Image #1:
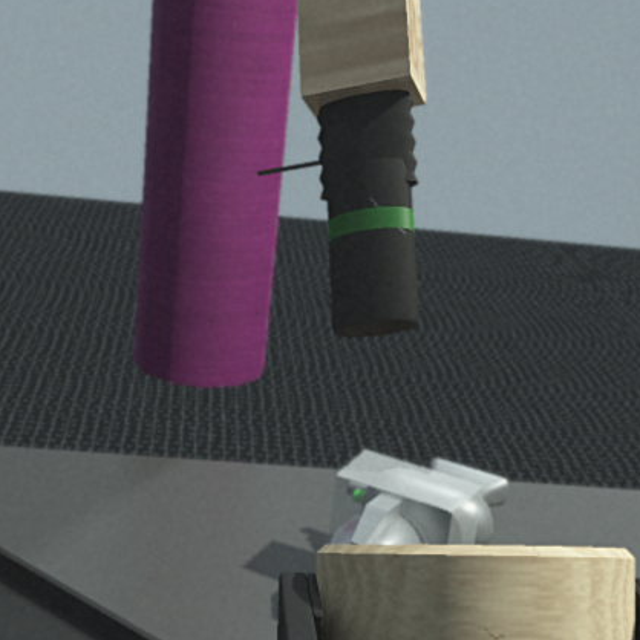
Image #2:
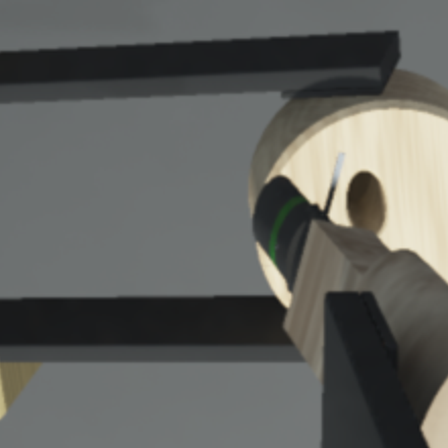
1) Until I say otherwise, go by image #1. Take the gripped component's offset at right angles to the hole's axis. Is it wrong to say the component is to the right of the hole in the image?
Yes

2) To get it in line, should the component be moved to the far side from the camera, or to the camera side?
To the far side from the camera, 18.1 mm.

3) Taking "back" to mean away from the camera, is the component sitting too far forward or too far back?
too far forward

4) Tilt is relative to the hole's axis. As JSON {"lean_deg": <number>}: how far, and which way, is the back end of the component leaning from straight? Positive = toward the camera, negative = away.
{"lean_deg": -8}

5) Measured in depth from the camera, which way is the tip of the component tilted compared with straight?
Toward the camera

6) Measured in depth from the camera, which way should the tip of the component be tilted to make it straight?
Away from the camera

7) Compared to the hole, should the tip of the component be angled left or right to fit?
Left.
